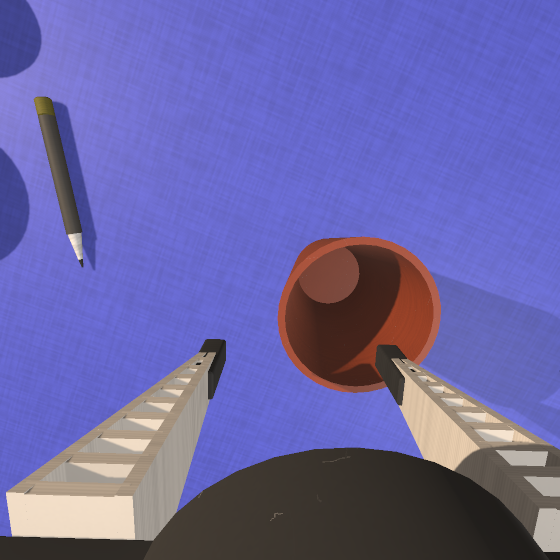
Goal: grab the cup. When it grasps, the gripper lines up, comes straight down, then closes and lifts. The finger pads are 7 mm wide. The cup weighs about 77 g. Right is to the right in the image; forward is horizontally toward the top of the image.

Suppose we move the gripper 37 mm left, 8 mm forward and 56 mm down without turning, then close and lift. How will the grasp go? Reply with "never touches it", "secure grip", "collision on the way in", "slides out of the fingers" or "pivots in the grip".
collision on the way in

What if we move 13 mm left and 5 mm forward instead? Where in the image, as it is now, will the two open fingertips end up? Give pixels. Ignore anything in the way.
[190, 337] and [341, 342]

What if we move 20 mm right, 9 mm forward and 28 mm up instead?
[277, 359] and [466, 365]
